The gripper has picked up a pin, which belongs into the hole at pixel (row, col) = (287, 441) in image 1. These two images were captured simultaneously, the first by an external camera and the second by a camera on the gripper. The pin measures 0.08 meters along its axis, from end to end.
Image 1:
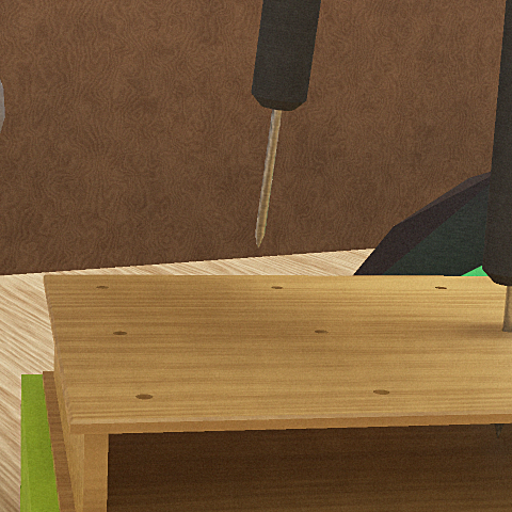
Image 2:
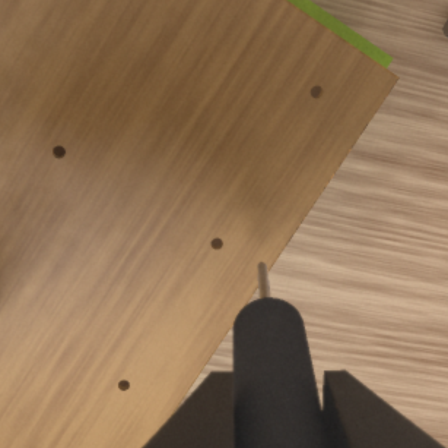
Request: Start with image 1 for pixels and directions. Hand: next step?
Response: Tilt the pin's back end 5° left and 5° away from the camera, pivoting on its tip. Shift the pin 36 mm right and 4 mm away from the camera. Then push it straight in.
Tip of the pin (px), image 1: [258, 247]
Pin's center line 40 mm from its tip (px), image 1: [286, 38]
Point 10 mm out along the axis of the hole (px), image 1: [445, 237]
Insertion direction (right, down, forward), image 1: [-0.05, 0.98, 0.21]
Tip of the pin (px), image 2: [261, 262]
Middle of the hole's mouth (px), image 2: [123, 385]
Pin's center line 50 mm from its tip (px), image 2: [276, 403]
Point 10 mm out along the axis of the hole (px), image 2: [124, 412]
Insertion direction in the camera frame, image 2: [-0.13, -0.28, 0.95]
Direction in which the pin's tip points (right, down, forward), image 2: [-0.01, -0.27, 0.96]
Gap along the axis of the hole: 6 mm
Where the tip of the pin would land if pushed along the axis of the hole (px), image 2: [255, 250]
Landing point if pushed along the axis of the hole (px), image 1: [256, 279]
